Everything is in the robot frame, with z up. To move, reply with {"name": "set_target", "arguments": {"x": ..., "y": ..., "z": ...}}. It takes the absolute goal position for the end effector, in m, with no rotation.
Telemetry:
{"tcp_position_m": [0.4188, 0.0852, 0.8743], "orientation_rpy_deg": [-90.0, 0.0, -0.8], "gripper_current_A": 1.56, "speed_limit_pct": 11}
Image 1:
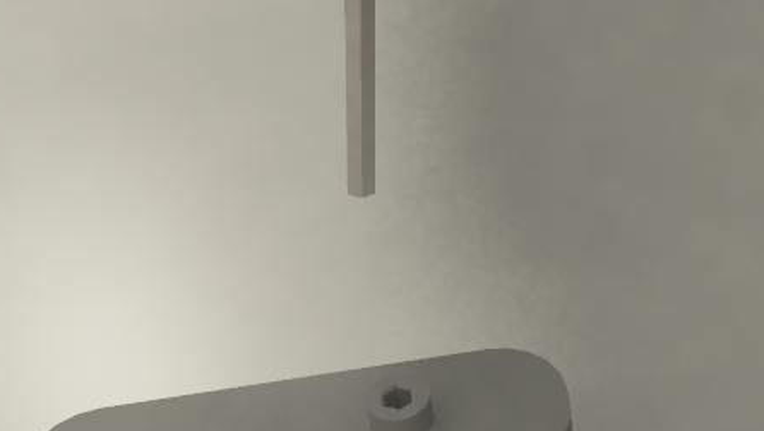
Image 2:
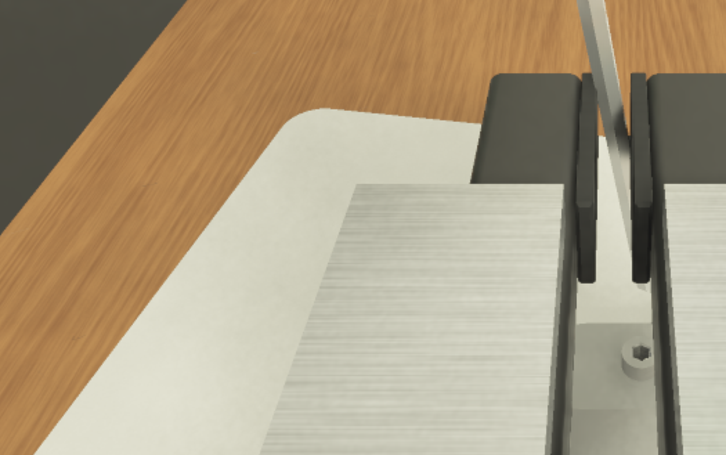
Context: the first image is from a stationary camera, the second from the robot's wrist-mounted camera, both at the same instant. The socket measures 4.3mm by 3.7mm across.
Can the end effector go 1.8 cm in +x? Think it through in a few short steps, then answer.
Now at [0.4188, 0.0852, 0.8743]
Move by [0.0180, 0.0000, 0.0000]
x: 0.4188 + 0.0180 = 0.4368
y: 0.0852 + 0.0000 = 0.0852
z: 0.8743 + 0.0000 = 0.8743
So: {"name": "set_target", "arguments": {"x": 0.4368, "y": 0.0852, "z": 0.8743}}
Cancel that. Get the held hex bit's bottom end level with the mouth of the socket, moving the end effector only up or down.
{"name": "set_target", "arguments": {"x": 0.4188, "y": 0.0852, "z": 0.8433}}
